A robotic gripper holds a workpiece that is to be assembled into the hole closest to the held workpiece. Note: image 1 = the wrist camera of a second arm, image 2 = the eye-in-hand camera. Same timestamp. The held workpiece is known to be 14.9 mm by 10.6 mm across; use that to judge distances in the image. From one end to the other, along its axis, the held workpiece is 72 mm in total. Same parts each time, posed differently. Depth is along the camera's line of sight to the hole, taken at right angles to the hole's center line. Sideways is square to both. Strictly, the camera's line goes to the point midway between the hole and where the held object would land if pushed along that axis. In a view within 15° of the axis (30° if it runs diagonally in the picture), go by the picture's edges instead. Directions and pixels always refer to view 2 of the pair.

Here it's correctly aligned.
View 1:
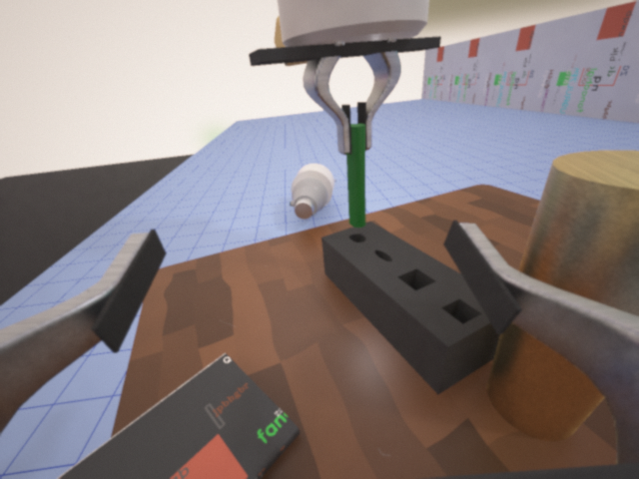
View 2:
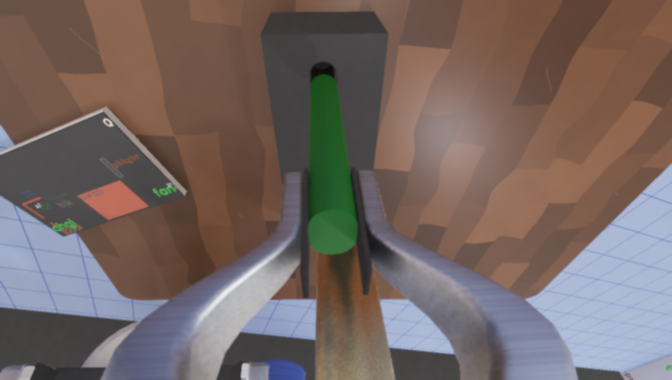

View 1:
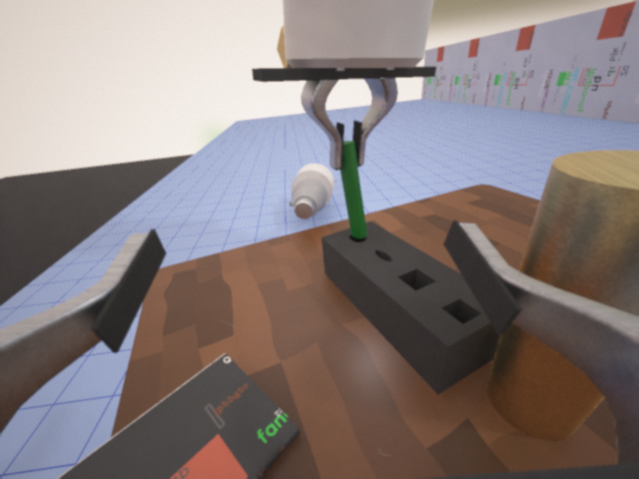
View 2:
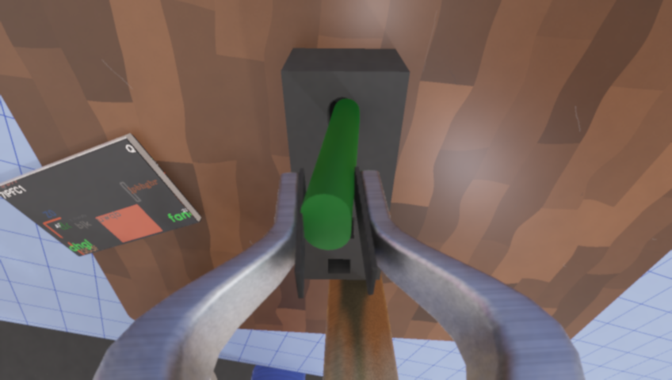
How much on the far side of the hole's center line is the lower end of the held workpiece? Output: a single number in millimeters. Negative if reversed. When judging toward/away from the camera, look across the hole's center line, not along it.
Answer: -0.6
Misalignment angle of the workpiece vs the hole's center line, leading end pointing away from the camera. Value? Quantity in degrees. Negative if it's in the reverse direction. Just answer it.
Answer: 6
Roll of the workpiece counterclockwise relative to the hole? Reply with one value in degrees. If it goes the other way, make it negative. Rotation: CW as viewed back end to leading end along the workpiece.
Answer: 2
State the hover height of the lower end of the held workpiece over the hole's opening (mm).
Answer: 2.0

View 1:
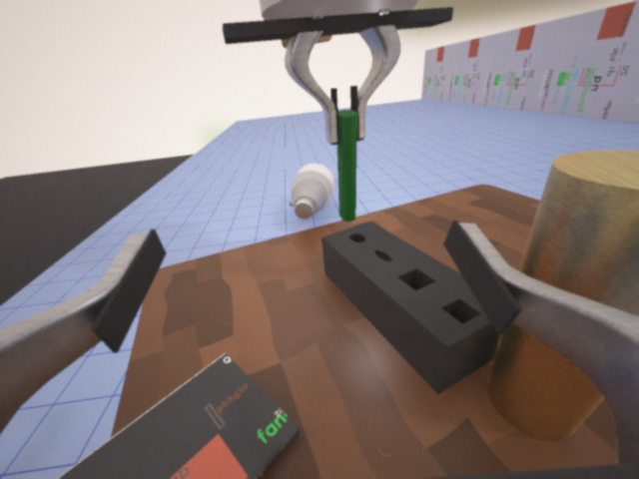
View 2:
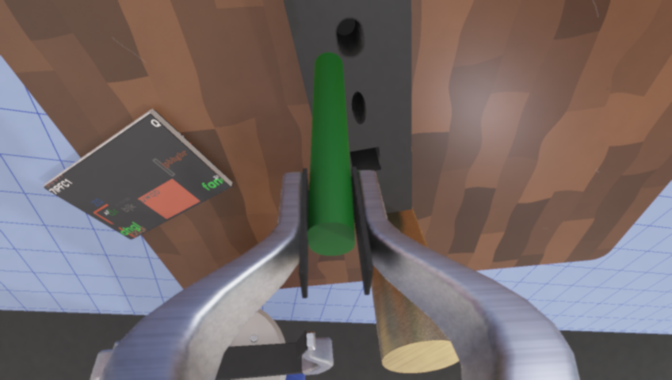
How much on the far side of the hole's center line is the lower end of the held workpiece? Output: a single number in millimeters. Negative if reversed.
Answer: 2.8
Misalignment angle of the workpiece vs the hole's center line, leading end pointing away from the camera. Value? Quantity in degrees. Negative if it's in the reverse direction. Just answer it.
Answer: -9
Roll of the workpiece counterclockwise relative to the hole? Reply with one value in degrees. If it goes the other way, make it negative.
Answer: -6
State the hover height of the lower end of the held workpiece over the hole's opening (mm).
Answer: 23.4

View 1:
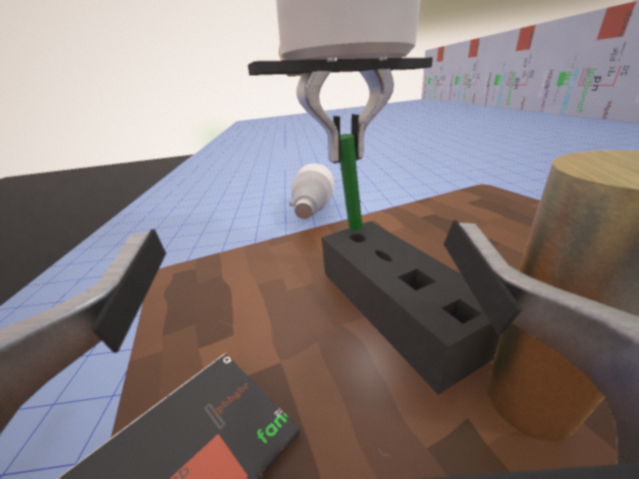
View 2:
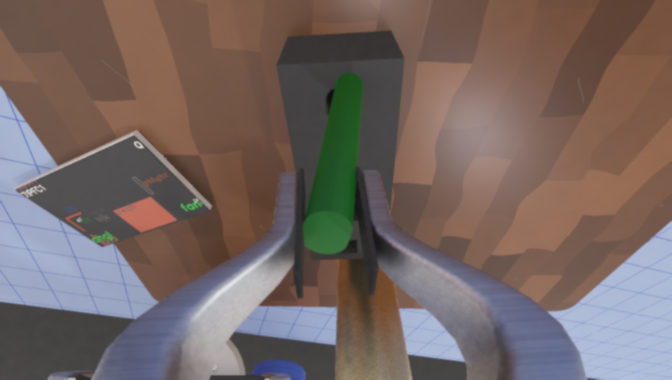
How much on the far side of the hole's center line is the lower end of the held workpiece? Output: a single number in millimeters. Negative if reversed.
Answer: -8.7
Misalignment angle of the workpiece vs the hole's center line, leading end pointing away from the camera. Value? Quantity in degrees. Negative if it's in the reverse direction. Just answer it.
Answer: 0
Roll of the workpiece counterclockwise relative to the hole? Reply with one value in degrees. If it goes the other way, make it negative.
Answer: -15
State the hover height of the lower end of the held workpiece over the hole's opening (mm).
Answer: 5.7

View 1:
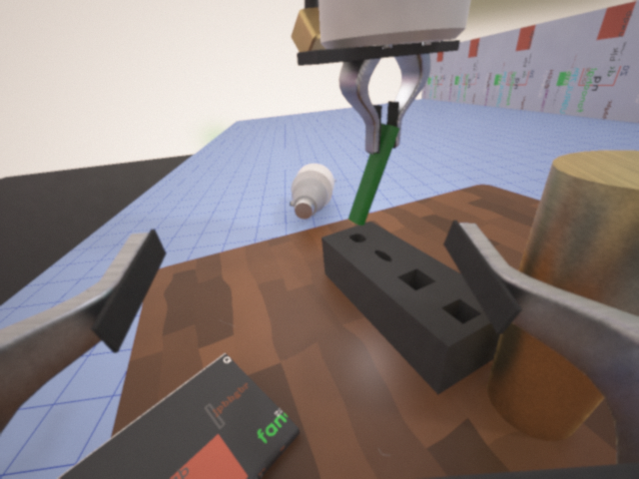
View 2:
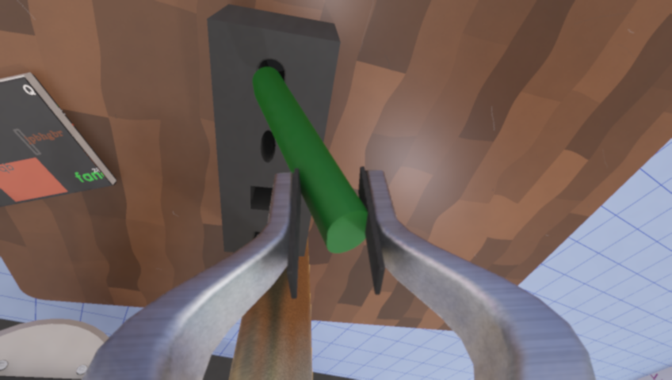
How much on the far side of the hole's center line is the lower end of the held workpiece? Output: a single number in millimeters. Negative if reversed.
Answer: -1.6
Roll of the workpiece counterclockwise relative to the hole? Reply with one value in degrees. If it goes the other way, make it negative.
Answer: 10
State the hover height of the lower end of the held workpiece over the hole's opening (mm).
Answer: 13.9

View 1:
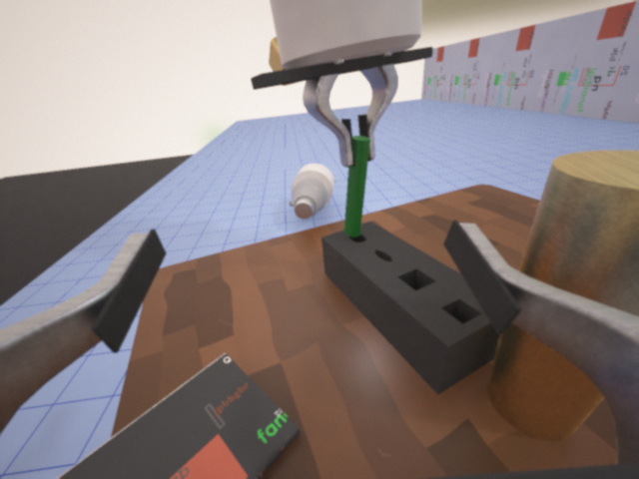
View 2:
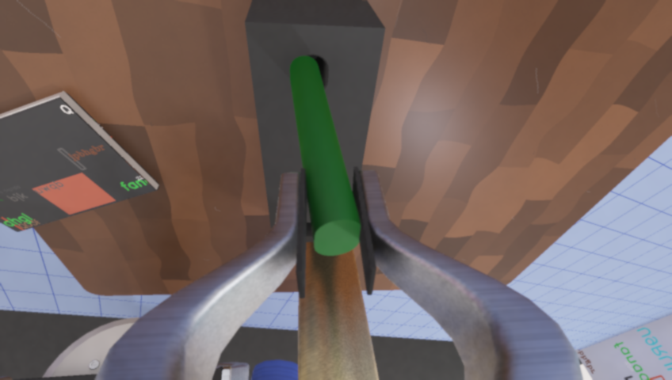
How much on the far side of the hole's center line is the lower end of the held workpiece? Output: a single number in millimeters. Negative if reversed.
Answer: -2.6
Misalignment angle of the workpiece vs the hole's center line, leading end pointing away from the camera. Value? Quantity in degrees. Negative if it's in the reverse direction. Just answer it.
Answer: -5
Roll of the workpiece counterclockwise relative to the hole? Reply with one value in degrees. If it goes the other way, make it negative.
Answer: 1
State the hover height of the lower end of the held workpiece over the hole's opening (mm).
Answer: 5.1
